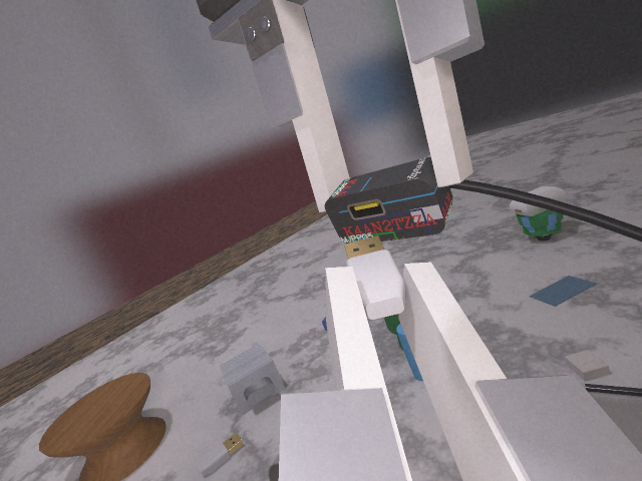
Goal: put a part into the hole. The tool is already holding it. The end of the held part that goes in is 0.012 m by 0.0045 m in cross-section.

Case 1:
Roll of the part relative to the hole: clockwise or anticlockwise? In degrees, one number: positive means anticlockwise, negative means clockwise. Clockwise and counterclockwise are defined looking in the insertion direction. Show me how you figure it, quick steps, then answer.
Across its leading end, its midline runs from x=345, y=249 to x=379, y=240
Matched to the hole, that would run from x=346, y=252 to x=378, y=237
So it's rolled about 12° clockwise
Answer: -12
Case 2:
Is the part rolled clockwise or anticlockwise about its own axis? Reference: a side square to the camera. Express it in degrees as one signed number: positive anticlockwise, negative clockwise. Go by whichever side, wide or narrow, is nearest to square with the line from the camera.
-6
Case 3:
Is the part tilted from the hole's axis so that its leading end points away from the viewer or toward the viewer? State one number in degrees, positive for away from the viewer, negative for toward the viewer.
23
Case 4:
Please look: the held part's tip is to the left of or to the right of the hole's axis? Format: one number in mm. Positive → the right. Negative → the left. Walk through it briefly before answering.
Leading end at x=362, y=245, hole at x=365, y=209
Gap along the axis ≈ 16.3 mm
Pushed straight in, it lands at x=377, y=219
Its miss has a component of 15.0 px to the right
Scale that way ≈ 2.69 px/mm
Offset = 15.0 / 2.69 = 5.6 mm
Answer: 5.6
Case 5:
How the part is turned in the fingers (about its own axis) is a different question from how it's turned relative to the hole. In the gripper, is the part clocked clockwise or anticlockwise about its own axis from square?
Anticlockwise
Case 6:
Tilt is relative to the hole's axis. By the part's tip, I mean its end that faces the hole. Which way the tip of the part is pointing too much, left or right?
It points too much to the left.
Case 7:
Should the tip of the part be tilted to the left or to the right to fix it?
The tip should be tilted to the right.
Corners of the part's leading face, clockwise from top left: x=343, y=243, x=378, y=234, x=380, y=246, x=346, y=254
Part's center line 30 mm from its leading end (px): x=382, y=299
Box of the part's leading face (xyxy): [343, 234, 380, 254]
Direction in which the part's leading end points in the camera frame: [-0.06, -0.48, 0.88]
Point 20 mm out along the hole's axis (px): x=345, y=241
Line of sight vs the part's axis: 31°
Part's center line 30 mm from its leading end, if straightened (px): x=324, y=307
